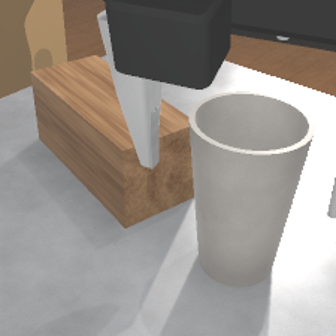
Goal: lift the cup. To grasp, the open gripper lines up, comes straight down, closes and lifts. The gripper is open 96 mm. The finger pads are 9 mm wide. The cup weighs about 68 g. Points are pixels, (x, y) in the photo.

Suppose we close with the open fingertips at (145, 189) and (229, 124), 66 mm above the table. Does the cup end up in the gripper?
No
